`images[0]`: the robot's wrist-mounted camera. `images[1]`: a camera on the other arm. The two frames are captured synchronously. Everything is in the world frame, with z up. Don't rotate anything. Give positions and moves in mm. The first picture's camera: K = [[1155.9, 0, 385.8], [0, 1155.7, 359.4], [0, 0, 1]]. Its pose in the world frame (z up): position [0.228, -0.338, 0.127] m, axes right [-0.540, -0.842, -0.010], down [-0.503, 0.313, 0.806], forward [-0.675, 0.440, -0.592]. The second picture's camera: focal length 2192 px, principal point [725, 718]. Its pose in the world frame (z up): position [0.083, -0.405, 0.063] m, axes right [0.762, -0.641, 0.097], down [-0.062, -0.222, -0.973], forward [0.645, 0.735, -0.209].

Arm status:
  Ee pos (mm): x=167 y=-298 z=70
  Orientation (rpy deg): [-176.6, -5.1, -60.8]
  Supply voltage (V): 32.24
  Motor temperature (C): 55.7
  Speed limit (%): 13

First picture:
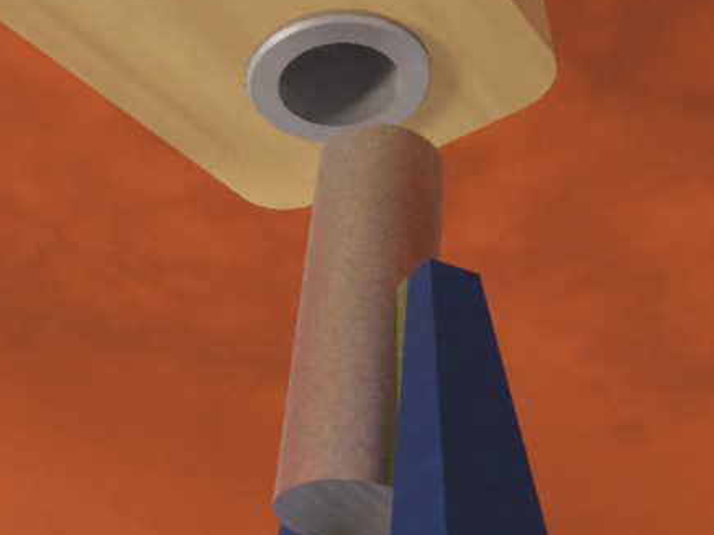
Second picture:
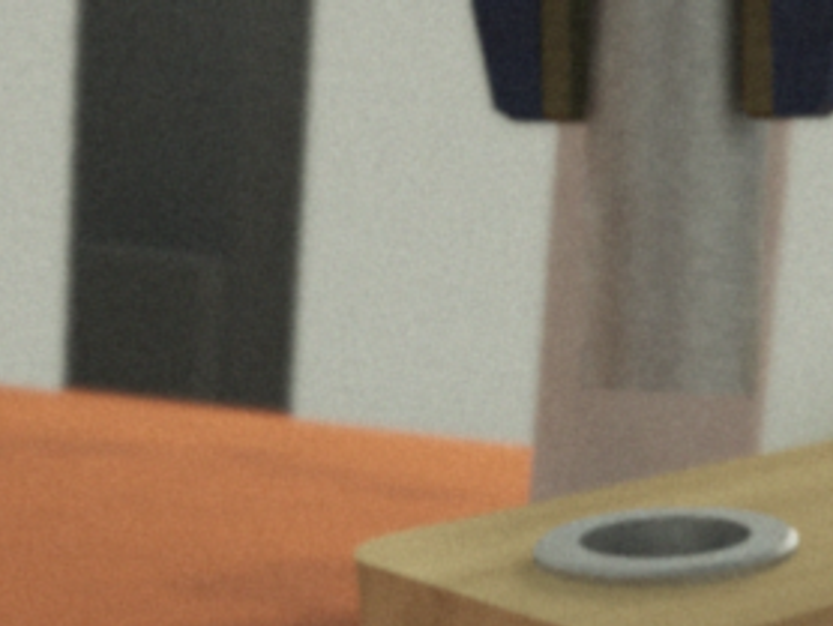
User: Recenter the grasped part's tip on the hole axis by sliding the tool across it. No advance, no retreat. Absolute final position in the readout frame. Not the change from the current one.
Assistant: x=168 y=-295 z=70
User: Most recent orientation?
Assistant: [-176.6, -5.1, -60.8]
